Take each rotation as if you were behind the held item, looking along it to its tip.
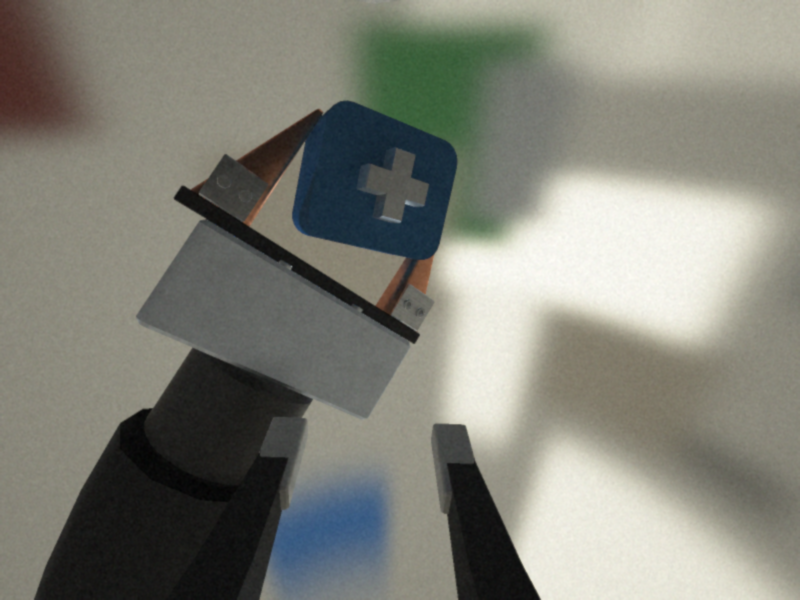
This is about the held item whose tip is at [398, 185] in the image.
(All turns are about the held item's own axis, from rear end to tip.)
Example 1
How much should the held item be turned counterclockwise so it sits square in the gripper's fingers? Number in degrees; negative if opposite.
21

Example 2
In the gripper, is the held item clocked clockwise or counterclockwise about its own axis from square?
Clockwise
